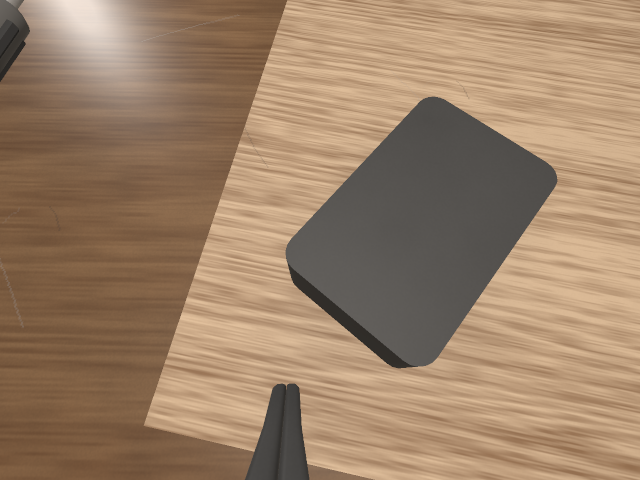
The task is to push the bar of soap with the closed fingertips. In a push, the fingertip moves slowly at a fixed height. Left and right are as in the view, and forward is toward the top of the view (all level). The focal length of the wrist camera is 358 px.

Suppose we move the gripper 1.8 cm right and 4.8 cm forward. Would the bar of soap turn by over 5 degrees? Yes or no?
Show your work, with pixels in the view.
The push goes from [286, 388] to [337, 250].
In the view, it goes mostly up.
The center of mass is at [417, 227].
The push's line passes left of the center of mass.
Pushing up, left of the center of mass, turns it clockwise.
Answer: Yes

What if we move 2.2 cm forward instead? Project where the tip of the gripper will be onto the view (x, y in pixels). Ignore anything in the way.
[288, 321]

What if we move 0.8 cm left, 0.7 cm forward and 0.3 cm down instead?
[265, 367]
